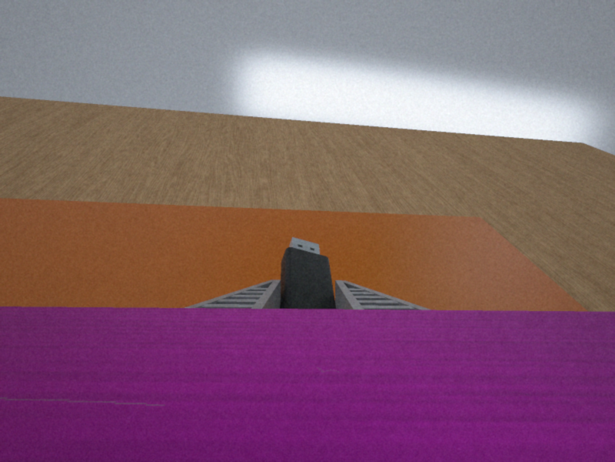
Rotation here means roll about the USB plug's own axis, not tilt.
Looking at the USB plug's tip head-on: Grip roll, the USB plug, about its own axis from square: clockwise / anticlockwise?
Anticlockwise
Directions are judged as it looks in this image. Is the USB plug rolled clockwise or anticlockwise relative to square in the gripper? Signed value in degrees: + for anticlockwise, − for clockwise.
-18.3
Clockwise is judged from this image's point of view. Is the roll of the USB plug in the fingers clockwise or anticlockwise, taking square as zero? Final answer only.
Clockwise
